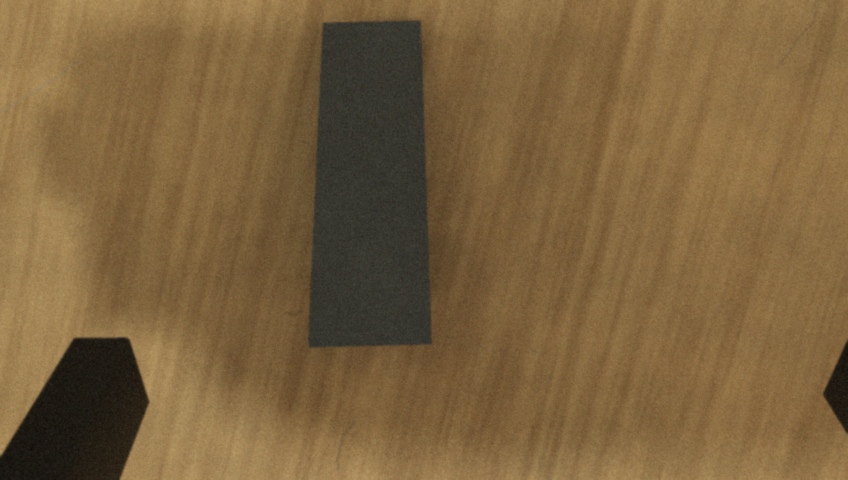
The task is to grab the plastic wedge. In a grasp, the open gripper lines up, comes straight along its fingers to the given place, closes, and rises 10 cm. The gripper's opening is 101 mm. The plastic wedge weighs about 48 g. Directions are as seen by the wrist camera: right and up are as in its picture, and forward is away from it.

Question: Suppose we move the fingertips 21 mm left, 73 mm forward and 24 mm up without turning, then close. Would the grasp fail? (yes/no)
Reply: no

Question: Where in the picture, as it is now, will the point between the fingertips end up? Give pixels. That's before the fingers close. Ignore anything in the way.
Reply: (377, 218)

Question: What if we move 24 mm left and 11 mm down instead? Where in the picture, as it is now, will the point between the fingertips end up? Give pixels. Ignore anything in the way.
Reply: (323, 444)

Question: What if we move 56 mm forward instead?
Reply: (467, 323)

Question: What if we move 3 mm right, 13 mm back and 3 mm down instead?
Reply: (521, 411)
